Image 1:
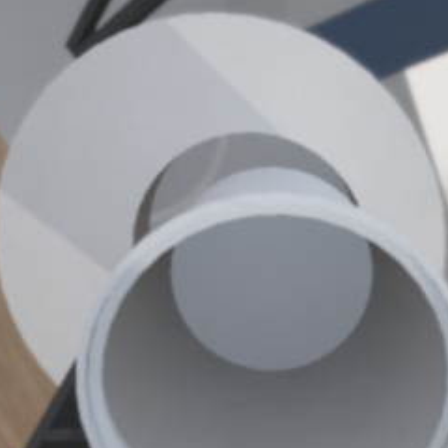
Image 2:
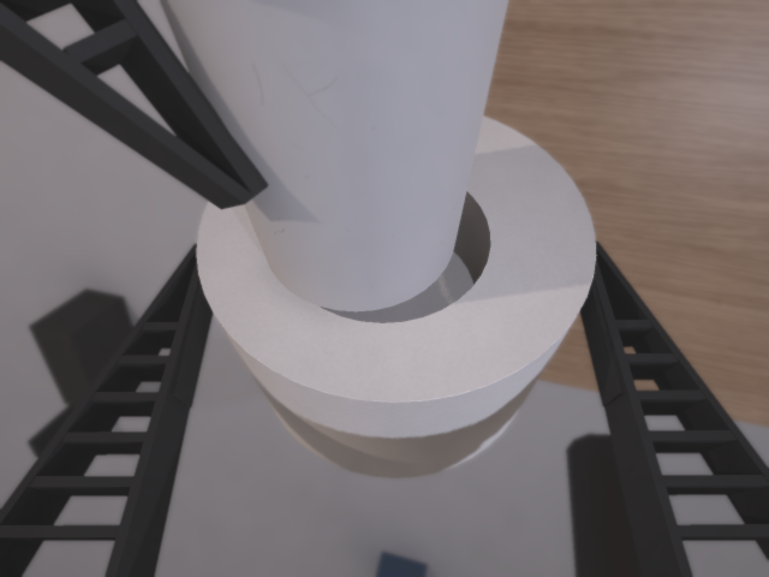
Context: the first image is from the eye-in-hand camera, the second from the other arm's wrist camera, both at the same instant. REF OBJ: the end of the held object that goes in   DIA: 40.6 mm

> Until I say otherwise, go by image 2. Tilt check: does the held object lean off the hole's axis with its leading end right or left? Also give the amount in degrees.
0 degrees

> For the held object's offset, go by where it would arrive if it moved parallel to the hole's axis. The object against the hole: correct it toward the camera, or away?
away

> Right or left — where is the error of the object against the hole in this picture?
Left

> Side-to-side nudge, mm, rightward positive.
5.3 mm
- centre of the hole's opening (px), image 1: (250, 255)
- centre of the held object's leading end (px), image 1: (272, 275)
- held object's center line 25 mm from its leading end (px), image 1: (273, 313)
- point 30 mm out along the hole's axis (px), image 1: (246, 299)
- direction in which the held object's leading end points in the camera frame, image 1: [-0.03, -0.37, 0.93]
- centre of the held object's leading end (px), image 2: (359, 229)
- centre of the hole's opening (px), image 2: (385, 232)
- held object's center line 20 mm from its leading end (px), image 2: (353, 154)
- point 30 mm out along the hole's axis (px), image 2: (381, 110)
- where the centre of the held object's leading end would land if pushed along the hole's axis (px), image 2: (360, 236)
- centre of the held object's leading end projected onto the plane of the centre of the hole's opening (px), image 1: (272, 273)
